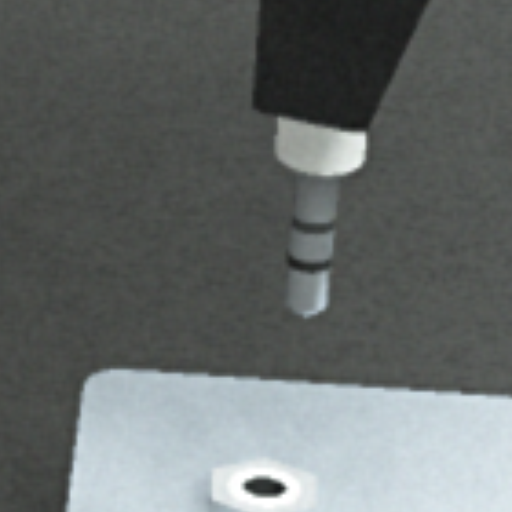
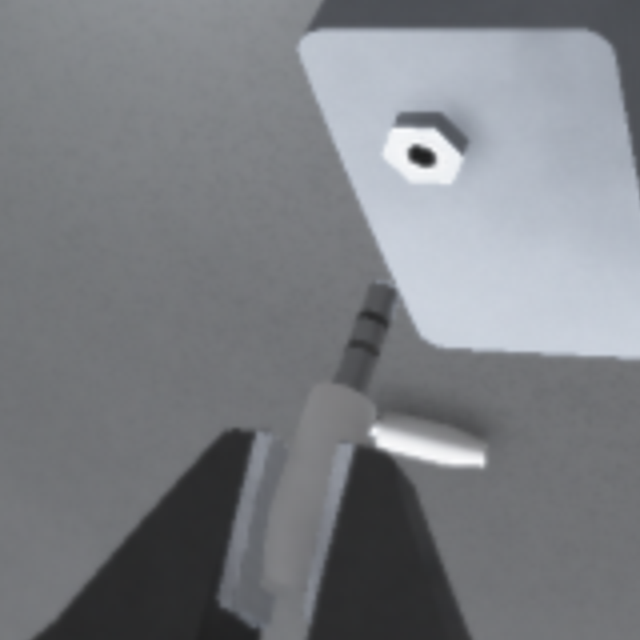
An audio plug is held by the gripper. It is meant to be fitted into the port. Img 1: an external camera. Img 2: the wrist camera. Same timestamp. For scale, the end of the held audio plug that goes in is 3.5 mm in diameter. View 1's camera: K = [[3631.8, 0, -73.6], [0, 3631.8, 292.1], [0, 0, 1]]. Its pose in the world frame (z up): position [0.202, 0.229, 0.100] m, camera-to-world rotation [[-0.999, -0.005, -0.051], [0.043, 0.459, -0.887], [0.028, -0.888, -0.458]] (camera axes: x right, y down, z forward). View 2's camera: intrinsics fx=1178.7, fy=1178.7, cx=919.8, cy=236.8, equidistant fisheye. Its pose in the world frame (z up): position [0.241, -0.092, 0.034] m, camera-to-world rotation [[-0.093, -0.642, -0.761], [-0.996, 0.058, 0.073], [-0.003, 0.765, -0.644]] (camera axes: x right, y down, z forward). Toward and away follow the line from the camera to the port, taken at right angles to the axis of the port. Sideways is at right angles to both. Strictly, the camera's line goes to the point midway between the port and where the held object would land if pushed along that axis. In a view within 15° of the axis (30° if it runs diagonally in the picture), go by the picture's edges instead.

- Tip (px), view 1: (304, 307)
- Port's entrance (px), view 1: (264, 487)
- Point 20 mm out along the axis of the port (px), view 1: (282, 271)
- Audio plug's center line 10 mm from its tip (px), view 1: (315, 198)
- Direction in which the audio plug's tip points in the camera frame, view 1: [-0.03, 0.86, 0.50]
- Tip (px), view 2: (386, 287)
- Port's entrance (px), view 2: (422, 156)
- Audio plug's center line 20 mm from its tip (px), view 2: (325, 455)
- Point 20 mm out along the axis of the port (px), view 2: (370, 300)
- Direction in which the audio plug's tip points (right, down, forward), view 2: [0.05, -0.77, 0.64]
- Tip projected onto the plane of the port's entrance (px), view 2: (428, 168)
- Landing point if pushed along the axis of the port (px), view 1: (288, 488)
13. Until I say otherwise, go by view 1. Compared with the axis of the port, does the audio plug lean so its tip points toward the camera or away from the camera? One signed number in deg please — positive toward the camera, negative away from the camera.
-3
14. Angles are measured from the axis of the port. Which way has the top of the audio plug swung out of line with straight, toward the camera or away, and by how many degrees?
Toward the camera, 3°
